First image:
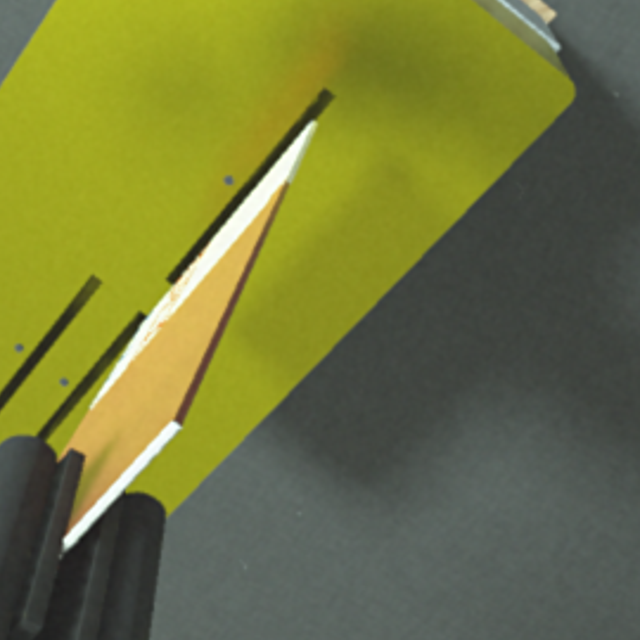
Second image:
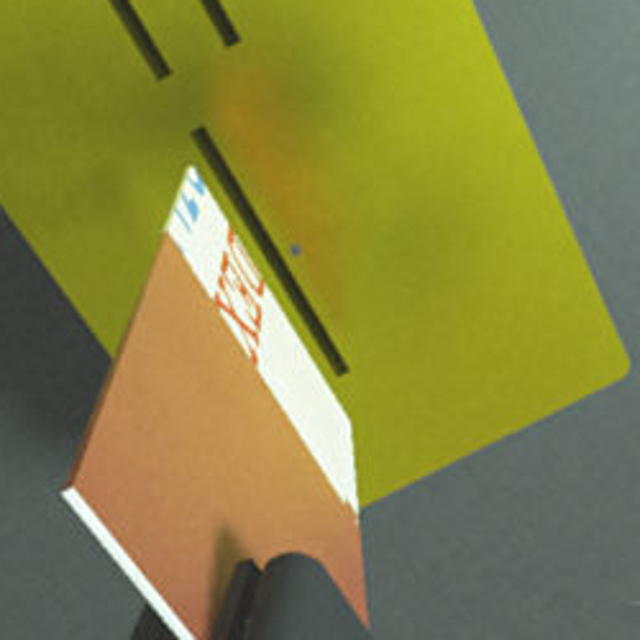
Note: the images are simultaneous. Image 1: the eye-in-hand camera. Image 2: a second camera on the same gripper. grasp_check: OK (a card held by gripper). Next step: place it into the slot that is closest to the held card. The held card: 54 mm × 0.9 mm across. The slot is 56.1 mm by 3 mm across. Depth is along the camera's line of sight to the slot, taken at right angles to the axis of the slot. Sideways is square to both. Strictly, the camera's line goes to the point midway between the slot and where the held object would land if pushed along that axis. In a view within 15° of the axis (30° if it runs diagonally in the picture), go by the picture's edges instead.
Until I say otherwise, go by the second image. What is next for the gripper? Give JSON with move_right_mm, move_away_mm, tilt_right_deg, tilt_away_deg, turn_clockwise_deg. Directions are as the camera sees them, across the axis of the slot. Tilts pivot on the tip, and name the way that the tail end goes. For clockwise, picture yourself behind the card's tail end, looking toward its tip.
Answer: {"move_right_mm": -0.3, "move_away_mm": -0.4, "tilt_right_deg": 0, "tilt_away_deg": 0, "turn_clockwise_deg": 0}
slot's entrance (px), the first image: [245, 193]
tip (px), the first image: [226, 228]
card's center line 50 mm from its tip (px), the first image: [139, 381]
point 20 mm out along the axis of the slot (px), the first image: [222, 232]
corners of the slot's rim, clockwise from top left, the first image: [324, 86], [336, 96], [175, 287], [164, 279]
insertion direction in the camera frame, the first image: [0.18, -0.32, 0.93]
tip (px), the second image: [273, 303]
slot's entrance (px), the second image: [274, 259]
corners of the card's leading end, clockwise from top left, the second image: [191, 175], [197, 173], [346, 415], [341, 418]
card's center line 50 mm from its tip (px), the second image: [263, 474]
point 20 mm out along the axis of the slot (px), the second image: [272, 304]
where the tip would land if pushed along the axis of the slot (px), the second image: [276, 261]
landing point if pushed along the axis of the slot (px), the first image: [246, 191]
